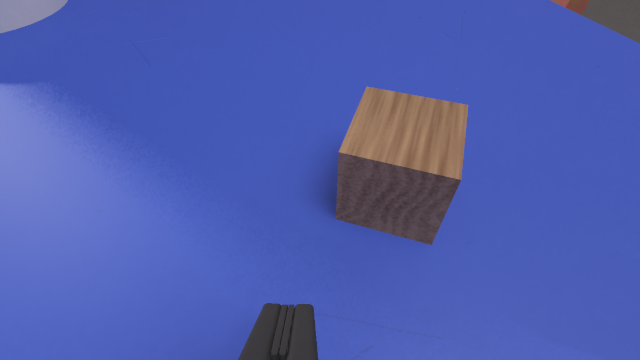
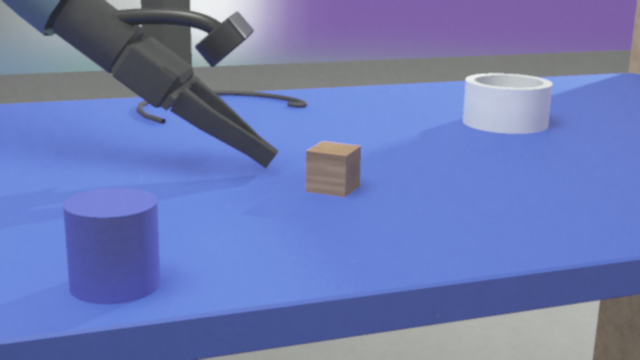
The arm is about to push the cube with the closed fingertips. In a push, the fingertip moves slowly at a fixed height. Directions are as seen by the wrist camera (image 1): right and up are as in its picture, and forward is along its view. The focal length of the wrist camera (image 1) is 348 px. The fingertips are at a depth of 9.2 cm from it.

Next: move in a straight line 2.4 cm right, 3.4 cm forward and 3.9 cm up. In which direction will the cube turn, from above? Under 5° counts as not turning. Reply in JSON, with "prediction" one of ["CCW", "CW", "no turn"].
{"prediction": "CW"}
